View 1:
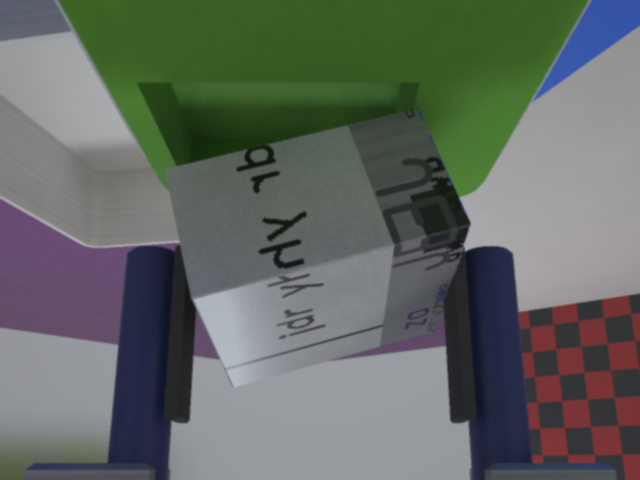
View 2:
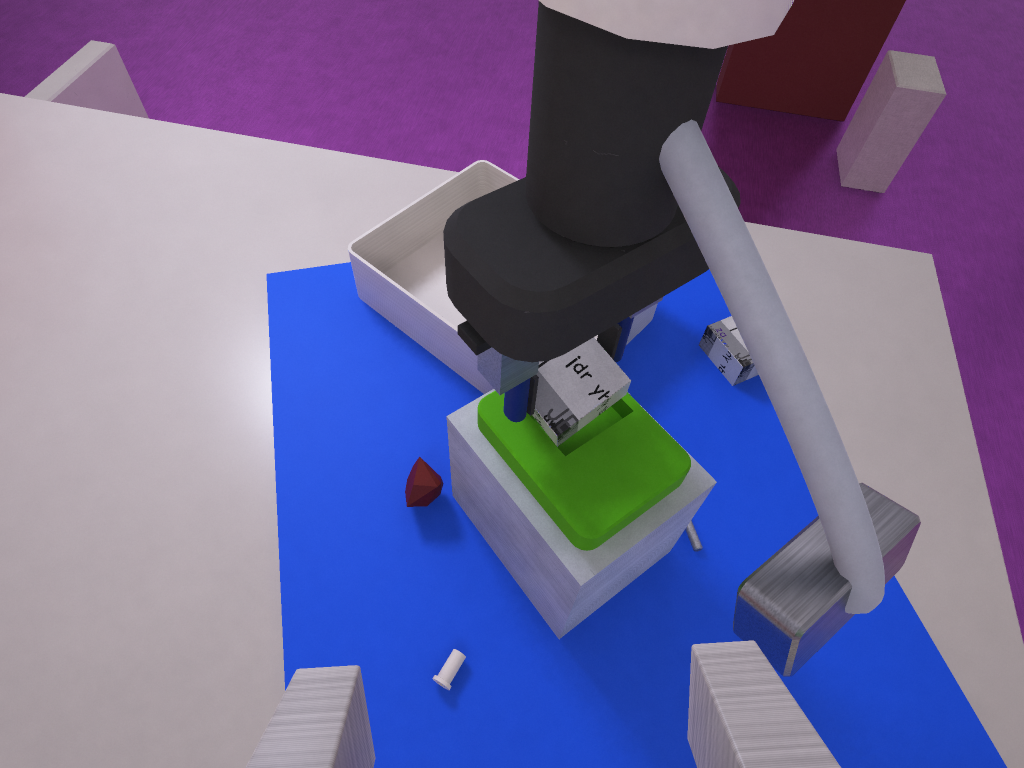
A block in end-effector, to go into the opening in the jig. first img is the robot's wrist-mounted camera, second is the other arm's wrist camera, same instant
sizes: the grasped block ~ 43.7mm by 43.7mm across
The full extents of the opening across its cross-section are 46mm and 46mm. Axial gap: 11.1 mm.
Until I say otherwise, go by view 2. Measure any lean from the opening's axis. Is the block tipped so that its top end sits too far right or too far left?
left

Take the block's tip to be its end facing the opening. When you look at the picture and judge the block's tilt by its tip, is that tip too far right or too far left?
The tip is too far right.

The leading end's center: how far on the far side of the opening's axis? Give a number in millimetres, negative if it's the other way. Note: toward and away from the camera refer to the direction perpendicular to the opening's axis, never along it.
0.3

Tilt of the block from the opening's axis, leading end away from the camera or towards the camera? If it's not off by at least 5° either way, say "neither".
away

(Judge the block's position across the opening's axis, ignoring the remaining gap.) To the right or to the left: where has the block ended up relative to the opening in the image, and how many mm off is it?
To the left, 4.9 mm

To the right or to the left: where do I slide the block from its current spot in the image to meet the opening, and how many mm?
To the right, 4.9 mm
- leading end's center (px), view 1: [300, 206]
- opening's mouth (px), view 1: [285, 145]
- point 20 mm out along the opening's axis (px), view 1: [283, 243]
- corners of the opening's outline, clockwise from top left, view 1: [136, 82], [420, 82], [391, 191], [188, 191]
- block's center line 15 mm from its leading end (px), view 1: [321, 272]
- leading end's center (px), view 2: [564, 387]
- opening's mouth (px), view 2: [571, 401]
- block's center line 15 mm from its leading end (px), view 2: [565, 378]
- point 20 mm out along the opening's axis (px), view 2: [576, 379]
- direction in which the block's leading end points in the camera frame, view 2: [0.07, 0.29, 0.96]
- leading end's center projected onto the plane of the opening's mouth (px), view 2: [562, 399]
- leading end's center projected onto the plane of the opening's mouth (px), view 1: [301, 154]

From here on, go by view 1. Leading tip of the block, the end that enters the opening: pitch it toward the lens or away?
Toward the lens

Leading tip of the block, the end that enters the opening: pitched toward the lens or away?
Away
